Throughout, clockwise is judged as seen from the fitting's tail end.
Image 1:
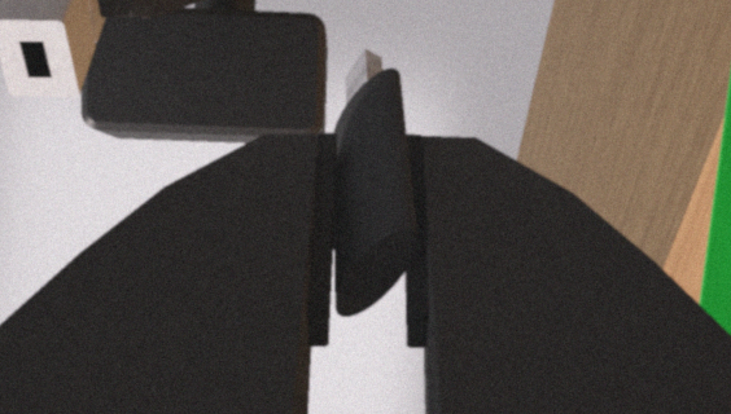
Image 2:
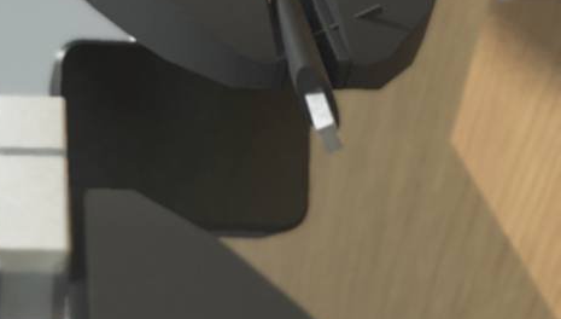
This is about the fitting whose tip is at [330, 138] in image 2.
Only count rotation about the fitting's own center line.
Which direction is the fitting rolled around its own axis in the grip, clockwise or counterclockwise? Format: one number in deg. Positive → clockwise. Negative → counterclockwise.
31
